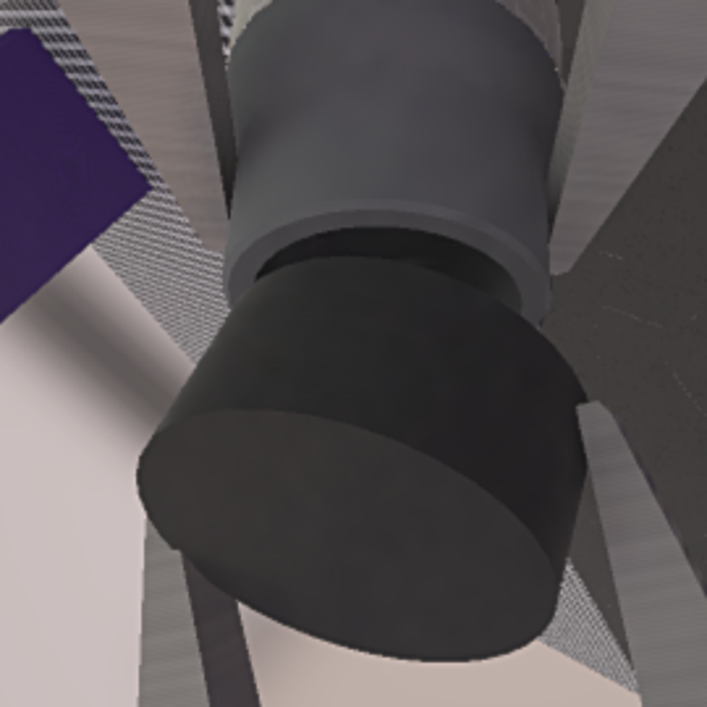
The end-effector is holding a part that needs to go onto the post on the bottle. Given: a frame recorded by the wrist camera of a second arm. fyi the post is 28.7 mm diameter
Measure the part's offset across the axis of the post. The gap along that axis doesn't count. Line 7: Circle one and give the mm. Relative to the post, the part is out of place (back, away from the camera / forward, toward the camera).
Back, away from the camera, 1 mm
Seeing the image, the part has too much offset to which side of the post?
The right
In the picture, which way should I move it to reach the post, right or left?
left
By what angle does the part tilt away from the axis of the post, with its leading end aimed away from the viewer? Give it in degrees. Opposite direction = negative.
13.2
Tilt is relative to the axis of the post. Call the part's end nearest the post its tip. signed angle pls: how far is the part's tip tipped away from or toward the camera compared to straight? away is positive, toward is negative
+13.2°
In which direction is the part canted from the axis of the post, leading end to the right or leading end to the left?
Right
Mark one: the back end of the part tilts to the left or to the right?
left
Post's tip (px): (389, 307)
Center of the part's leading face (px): (406, 404)
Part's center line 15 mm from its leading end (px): (346, 550)
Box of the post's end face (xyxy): [228, 209, 544, 379]
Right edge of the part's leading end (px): (590, 452)
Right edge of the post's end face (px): (542, 315)
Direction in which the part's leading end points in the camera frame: [0.23, -0.74, 0.64]
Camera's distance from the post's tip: 8.2 cm
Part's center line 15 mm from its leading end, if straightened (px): (400, 575)
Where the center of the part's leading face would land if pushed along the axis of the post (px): (408, 317)
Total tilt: 20.6°
